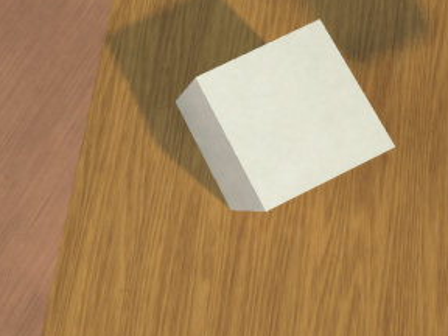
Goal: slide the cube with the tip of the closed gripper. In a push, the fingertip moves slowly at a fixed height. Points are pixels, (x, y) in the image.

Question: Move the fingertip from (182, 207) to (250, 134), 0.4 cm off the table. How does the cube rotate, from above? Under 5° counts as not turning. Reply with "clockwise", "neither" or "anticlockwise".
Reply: neither
